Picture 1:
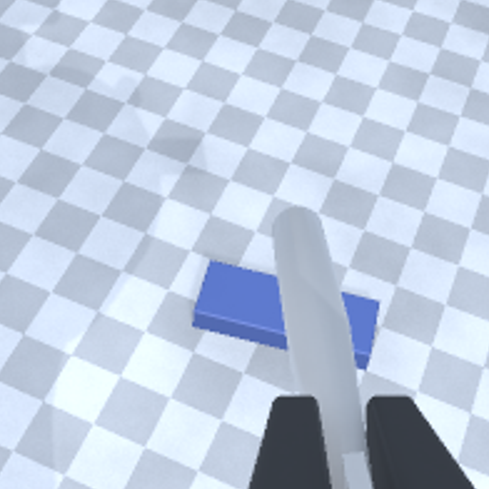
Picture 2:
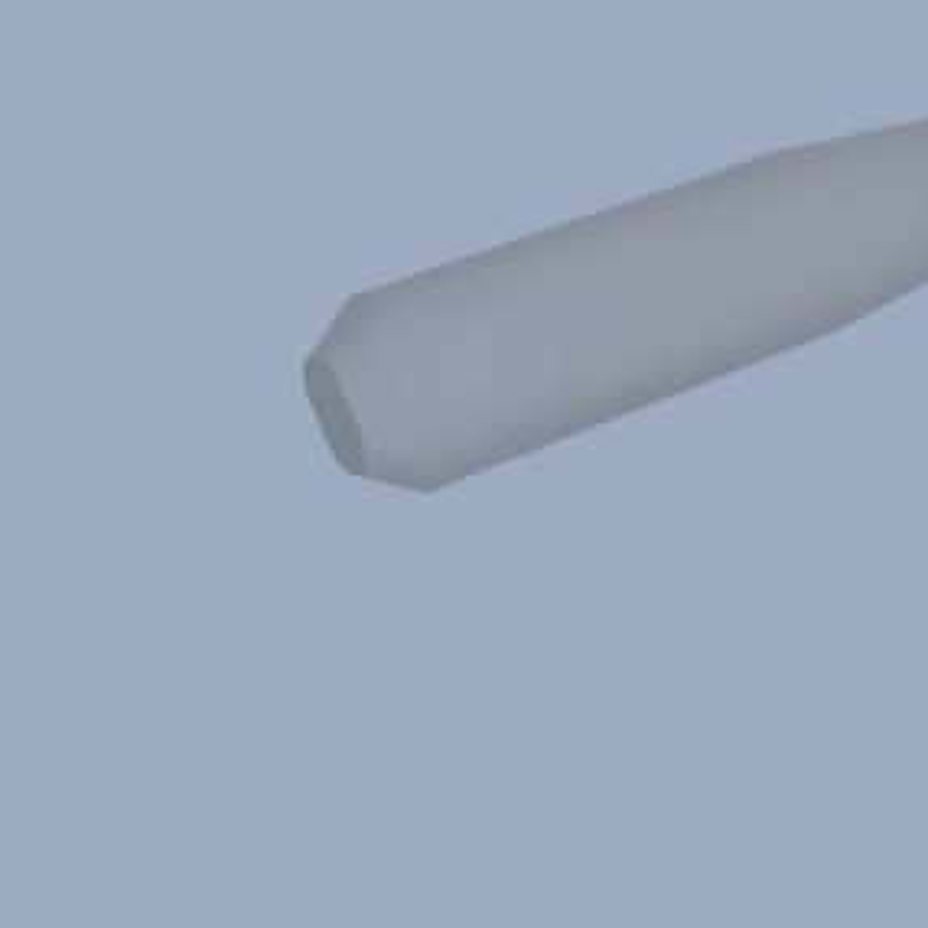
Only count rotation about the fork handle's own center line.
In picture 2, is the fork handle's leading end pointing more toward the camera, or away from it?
Toward
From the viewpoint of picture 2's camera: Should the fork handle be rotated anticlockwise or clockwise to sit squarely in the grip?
Anticlockwise
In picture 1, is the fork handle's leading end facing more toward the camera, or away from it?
Away
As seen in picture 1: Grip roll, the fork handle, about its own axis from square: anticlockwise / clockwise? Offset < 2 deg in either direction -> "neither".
Anticlockwise
